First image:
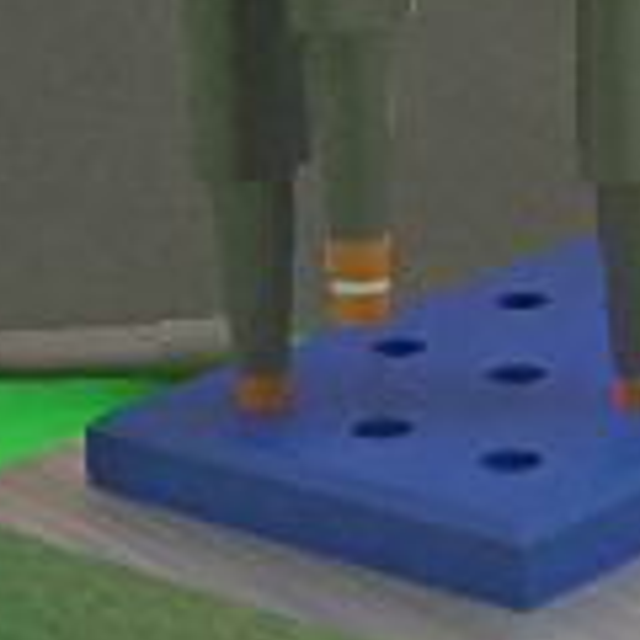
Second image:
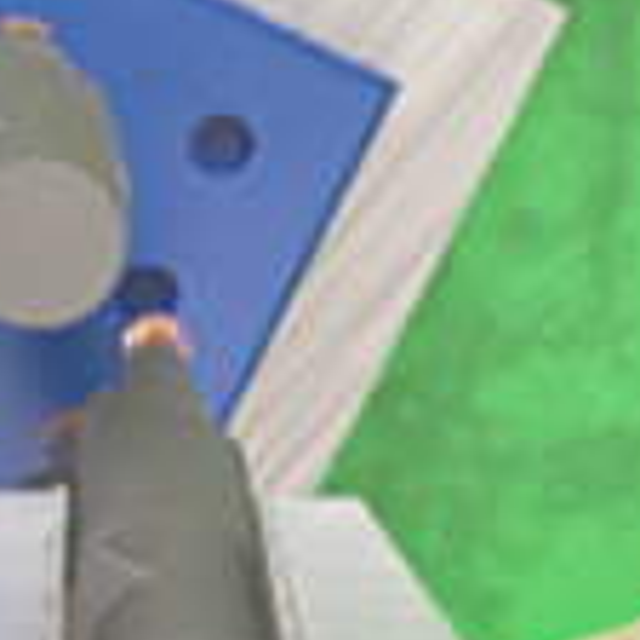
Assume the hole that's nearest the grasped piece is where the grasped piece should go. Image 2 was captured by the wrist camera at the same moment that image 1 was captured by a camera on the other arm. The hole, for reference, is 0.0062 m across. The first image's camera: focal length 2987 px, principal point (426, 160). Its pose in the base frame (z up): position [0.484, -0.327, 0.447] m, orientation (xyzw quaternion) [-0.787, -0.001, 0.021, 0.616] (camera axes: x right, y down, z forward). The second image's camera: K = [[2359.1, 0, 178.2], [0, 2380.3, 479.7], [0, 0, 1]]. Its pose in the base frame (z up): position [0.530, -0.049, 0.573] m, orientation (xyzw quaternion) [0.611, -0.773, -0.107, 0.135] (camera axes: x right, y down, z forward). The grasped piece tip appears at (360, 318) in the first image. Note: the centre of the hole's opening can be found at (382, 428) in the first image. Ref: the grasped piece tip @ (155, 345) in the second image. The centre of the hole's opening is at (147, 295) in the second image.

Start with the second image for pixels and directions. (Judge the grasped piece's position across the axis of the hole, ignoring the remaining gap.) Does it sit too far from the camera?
Yes.
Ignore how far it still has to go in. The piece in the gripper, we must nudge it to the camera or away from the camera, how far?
To the camera, 1.7 mm.
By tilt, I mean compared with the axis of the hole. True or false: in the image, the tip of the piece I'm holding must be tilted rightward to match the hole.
False
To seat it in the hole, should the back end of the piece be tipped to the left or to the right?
right
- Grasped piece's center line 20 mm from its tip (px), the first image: (354, 116)
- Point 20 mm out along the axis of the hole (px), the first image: (375, 231)
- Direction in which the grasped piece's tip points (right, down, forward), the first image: [0.03, 0.98, 0.19]
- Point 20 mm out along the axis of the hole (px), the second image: (162, 353)
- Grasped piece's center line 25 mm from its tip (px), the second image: (162, 431)
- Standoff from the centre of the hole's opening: 1.12 cm
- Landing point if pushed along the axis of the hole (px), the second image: (147, 312)
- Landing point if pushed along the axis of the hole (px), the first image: (364, 427)
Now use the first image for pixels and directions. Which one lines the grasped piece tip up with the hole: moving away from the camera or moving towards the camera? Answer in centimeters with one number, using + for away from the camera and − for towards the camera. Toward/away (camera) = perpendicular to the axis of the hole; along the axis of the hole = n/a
-0.05
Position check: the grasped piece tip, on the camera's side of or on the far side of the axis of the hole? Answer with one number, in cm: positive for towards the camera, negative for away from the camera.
-0.05
